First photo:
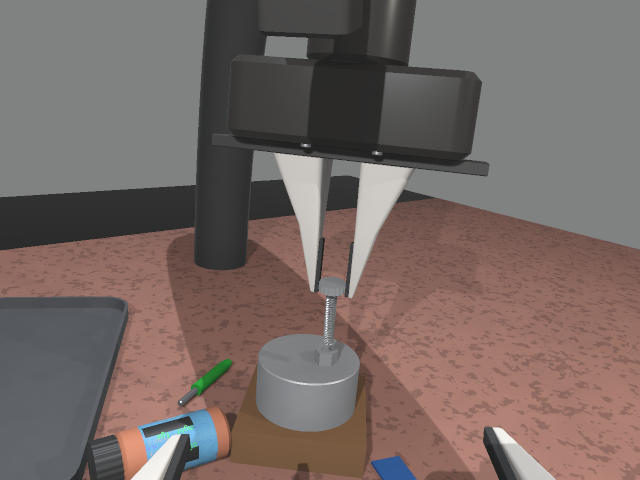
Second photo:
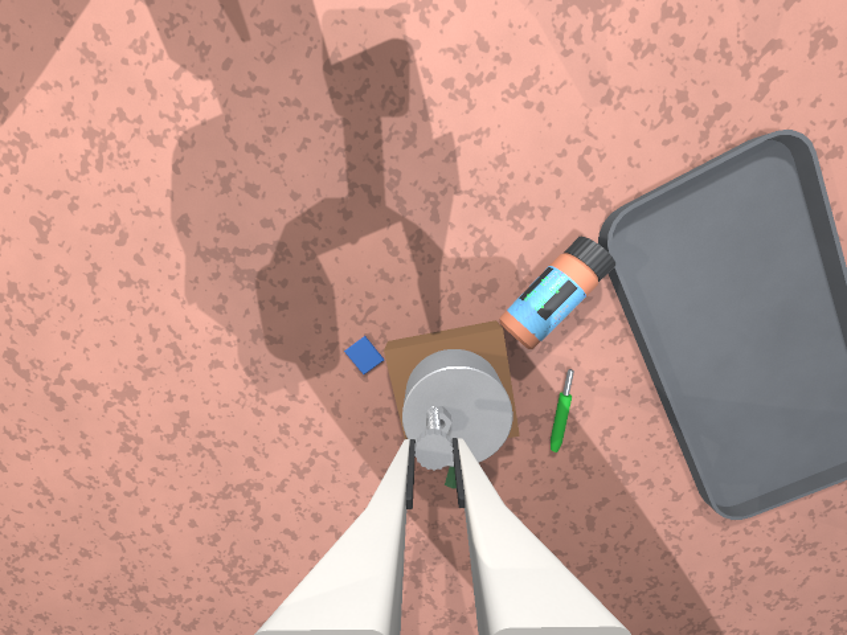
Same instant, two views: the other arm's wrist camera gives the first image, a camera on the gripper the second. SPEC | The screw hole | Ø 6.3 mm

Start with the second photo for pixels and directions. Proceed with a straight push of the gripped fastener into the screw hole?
No. Tilt the gripped fastener's tail end 6 degrees to the far side, pivoting on its tip. Shift the gripped fastener 2.6 mm right and 12.9 mm to the far side. Then guide it straight in.
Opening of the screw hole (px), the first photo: (326, 349)
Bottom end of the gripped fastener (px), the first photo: (328, 342)
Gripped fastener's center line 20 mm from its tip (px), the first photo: (330, 310)
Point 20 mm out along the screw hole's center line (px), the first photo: (329, 317)
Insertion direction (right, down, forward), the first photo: [-0.08, 0.96, 0.28]
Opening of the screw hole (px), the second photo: (439, 424)
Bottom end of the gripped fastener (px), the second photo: (433, 412)
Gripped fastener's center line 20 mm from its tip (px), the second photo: (433, 431)
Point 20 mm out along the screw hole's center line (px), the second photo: (440, 447)
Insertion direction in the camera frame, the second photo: [0.02, -0.22, 0.98]
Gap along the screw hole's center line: 11.2 mm
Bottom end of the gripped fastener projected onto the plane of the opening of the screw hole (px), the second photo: (433, 401)
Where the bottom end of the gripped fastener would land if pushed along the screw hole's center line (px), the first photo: (326, 360)
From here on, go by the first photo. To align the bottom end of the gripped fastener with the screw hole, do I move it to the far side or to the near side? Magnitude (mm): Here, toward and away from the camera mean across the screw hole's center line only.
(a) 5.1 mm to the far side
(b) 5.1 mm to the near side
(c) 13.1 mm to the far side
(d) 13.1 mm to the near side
c
